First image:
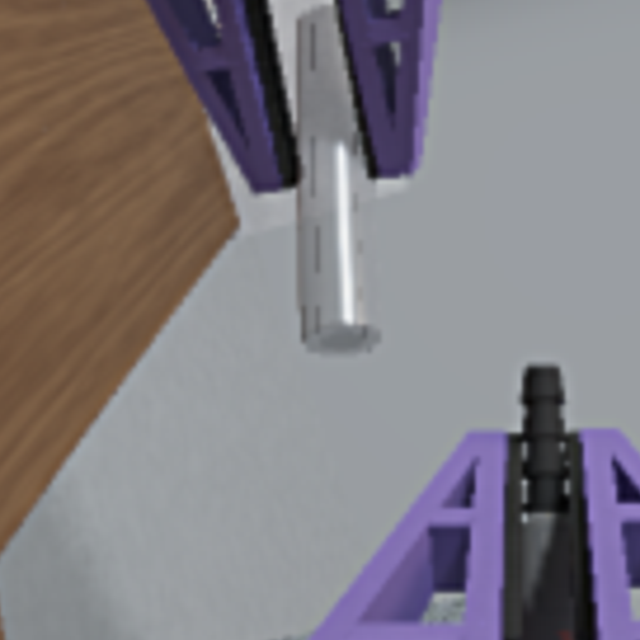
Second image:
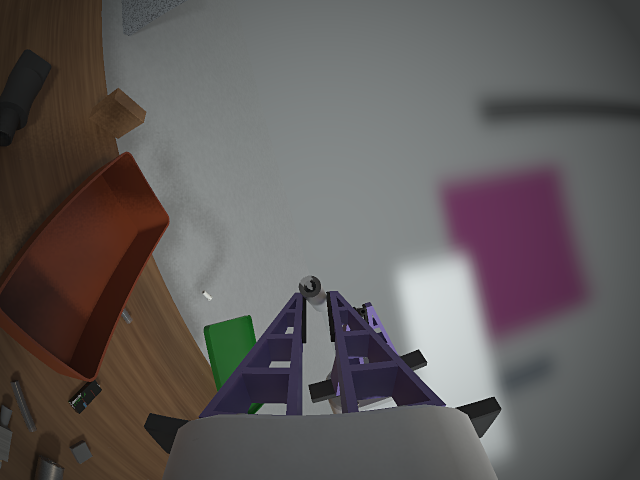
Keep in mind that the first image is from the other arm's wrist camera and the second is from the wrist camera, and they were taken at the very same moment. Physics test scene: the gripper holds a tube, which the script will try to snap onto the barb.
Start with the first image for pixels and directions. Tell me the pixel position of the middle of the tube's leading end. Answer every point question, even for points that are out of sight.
[341, 341]
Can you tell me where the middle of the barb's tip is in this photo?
[542, 368]
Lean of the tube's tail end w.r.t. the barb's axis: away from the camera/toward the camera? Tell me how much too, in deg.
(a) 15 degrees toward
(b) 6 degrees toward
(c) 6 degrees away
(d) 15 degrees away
c
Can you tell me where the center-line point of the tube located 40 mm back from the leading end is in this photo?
[331, 57]
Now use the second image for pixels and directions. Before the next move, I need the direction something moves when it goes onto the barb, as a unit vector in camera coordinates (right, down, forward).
[-0.03, 0.30, 0.95]
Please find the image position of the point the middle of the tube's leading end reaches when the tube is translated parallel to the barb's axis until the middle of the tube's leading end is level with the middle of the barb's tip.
[321, 304]
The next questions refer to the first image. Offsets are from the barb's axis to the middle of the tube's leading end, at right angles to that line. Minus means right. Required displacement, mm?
-22 mm
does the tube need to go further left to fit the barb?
no
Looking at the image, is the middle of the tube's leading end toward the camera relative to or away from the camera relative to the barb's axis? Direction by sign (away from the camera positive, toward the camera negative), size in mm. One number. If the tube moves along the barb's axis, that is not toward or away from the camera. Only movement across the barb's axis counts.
13
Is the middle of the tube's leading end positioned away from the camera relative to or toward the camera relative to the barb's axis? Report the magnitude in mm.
Away, 13 mm
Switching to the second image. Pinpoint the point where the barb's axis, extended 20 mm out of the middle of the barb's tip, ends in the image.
[369, 309]
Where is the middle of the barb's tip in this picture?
[363, 311]
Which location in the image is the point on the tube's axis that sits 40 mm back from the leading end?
[311, 289]
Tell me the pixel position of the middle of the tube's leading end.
[321, 304]
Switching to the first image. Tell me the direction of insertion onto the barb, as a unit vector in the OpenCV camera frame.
[0.03, 0.92, -0.38]
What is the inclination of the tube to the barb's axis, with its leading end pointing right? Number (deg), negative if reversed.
5
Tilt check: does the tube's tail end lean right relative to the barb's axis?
No
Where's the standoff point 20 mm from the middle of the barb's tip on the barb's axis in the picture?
[538, 193]
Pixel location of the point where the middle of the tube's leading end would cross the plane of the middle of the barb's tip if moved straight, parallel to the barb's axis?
[340, 396]
